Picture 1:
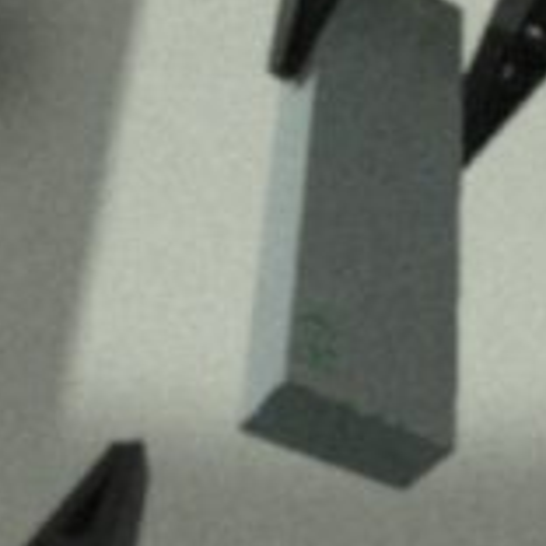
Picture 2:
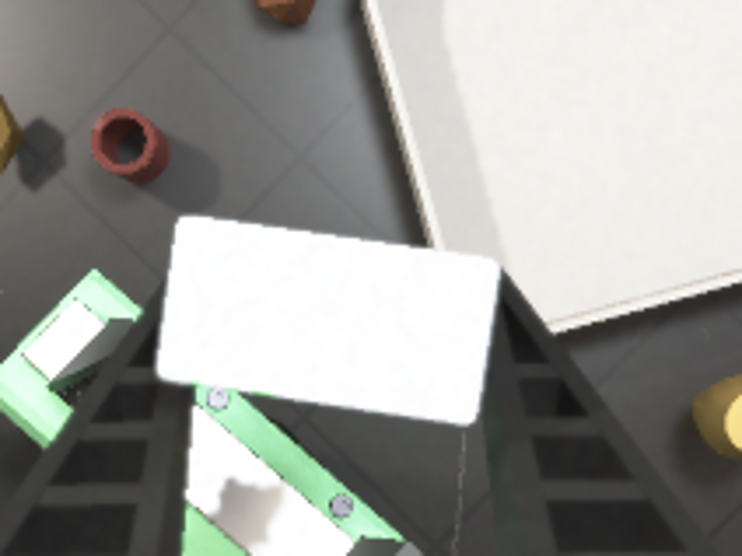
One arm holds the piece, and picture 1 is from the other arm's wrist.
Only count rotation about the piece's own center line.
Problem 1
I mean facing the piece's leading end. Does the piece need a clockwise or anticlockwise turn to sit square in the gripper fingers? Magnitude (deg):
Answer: Clockwise, 9°
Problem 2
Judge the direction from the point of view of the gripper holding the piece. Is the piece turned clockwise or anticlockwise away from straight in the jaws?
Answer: Clockwise
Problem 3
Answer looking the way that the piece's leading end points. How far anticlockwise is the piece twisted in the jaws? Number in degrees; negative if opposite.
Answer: -9
